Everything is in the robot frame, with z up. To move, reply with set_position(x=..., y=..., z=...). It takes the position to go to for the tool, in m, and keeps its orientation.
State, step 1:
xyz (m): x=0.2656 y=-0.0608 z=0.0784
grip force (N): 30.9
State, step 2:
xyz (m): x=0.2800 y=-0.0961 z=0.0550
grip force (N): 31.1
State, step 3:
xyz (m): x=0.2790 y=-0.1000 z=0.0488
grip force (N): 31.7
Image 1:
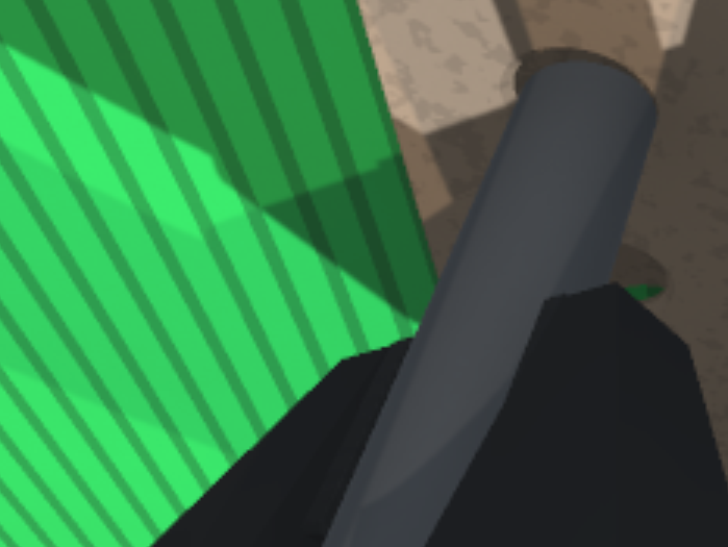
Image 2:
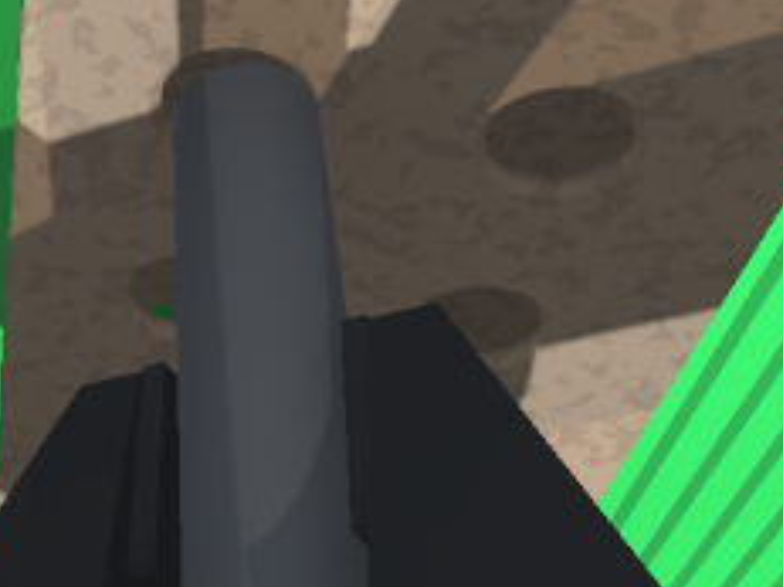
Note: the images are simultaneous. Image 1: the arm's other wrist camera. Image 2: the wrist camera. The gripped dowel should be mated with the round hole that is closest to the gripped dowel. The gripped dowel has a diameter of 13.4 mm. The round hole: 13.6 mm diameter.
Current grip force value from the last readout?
31.7 N
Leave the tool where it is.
set_position(x=0.2790, y=-0.1000, z=0.0488)
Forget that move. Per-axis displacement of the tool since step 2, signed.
x=-0.0010 y=-0.0039 z=-0.0062
